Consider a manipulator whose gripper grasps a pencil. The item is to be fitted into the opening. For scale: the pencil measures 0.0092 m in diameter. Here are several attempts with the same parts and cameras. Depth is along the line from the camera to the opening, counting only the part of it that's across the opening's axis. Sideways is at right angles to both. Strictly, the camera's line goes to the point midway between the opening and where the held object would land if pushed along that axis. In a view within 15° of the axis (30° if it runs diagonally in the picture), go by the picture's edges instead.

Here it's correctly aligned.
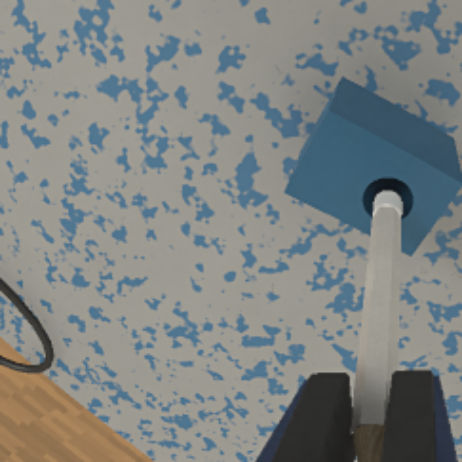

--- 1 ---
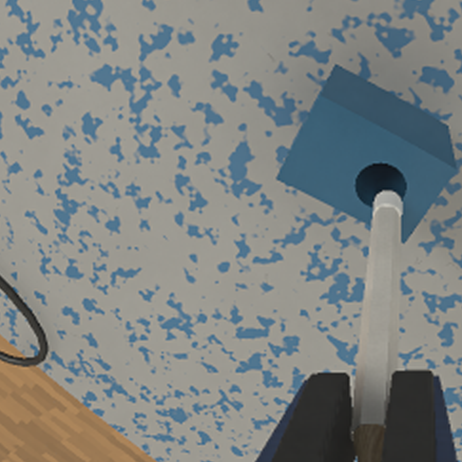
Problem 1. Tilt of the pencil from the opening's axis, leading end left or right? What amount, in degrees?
0°
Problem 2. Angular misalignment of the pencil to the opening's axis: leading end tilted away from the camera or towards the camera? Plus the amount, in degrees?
0°
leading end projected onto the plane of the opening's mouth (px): (388, 199)

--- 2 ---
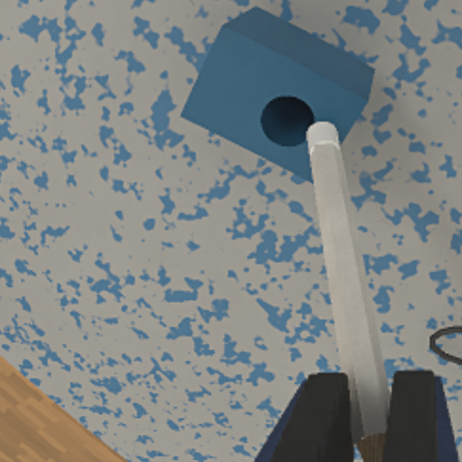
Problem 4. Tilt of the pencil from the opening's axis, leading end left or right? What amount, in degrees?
left, 18°
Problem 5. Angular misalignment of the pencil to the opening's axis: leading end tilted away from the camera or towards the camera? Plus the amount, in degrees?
towards, 10°
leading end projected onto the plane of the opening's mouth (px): (322, 129)
